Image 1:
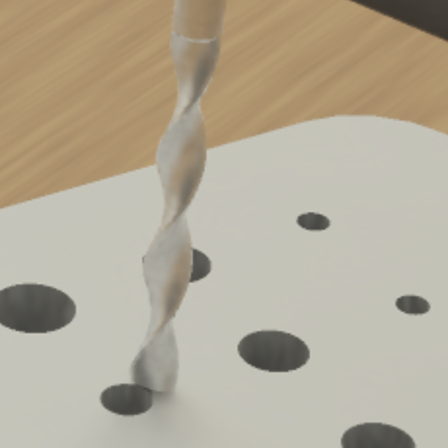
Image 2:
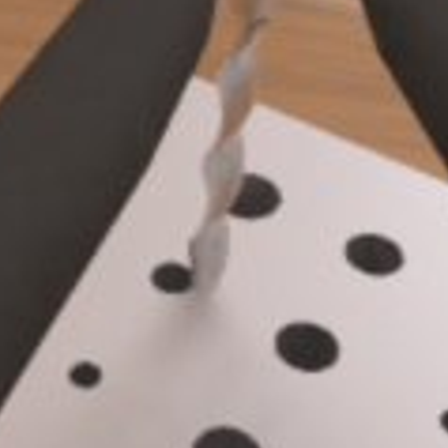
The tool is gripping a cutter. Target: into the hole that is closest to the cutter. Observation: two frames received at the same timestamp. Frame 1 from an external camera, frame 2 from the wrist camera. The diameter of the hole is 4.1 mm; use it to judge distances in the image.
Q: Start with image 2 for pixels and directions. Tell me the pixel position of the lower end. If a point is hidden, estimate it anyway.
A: [201, 285]
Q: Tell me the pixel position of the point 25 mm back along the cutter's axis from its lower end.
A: [241, 62]
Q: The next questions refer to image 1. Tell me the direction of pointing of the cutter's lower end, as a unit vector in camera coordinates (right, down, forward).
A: [-0.11, 0.90, 0.42]
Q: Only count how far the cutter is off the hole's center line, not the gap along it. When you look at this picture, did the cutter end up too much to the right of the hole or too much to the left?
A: right
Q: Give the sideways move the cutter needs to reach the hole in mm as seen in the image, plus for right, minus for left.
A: -2 mm
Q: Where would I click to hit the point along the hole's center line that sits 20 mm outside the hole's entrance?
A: [144, 177]
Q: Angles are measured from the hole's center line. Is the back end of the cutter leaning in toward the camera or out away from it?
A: away
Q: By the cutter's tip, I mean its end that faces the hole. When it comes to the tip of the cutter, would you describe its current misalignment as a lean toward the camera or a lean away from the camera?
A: Toward
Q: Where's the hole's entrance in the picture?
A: [126, 399]
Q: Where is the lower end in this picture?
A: [152, 383]
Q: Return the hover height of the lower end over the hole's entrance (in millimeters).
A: 0 mm
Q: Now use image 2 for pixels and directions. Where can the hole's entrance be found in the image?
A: [172, 277]
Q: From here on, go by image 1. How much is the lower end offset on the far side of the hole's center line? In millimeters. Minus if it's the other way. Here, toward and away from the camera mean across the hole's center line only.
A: 2
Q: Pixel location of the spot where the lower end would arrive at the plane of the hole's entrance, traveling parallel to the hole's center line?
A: [152, 385]
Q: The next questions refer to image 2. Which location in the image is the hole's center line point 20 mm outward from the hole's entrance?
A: [185, 101]
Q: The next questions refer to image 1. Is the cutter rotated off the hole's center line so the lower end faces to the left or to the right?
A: left
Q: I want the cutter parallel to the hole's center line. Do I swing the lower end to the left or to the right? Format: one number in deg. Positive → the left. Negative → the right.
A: -2
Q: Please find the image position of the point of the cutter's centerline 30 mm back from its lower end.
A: [196, 35]
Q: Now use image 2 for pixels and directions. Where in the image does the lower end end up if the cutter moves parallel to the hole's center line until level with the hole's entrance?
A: [201, 287]
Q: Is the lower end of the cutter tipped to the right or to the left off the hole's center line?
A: left
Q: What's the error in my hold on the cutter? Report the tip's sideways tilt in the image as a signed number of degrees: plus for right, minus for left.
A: -4°
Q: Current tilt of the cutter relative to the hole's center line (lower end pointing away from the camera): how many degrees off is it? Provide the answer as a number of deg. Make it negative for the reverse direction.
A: 0
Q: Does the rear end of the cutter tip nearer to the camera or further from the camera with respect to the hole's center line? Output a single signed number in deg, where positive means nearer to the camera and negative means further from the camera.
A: 0
